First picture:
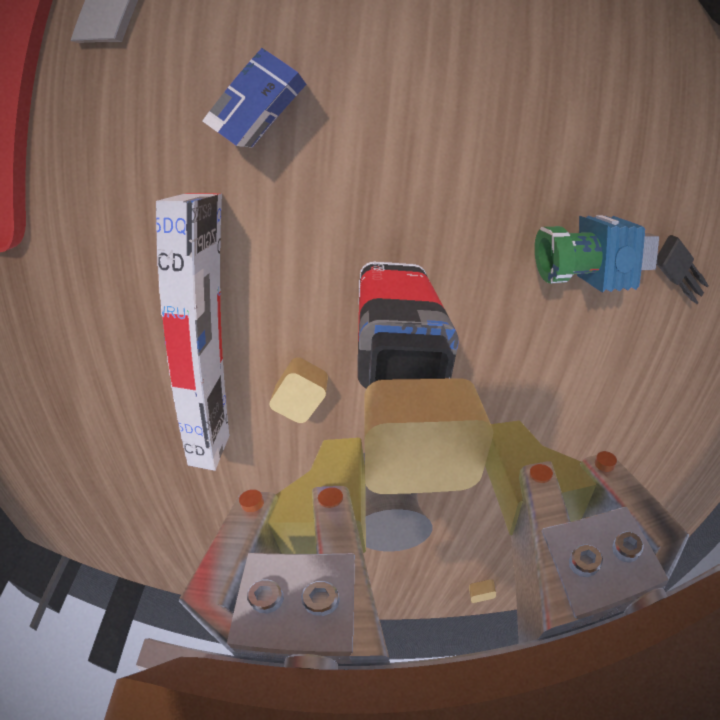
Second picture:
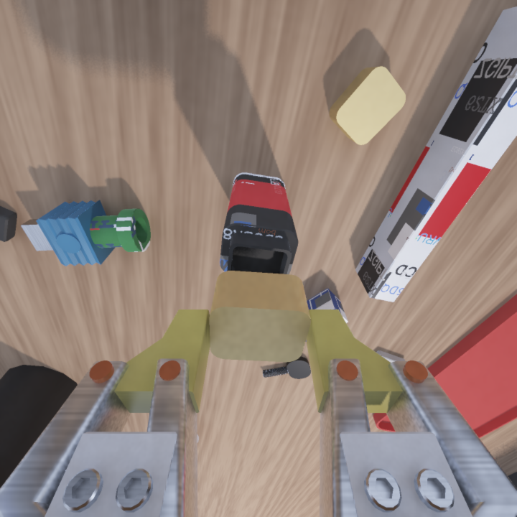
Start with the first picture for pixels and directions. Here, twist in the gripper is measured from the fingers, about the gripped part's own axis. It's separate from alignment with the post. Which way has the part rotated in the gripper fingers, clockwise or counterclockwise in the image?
Clockwise
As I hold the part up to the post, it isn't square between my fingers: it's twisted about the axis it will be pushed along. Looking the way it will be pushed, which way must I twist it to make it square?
Counterclockwise
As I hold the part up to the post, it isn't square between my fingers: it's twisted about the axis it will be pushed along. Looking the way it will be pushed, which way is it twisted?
Clockwise
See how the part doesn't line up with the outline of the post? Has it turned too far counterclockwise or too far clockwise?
counterclockwise
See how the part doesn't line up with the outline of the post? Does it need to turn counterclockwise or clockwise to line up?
clockwise
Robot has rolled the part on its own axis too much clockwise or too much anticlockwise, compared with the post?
anticlockwise
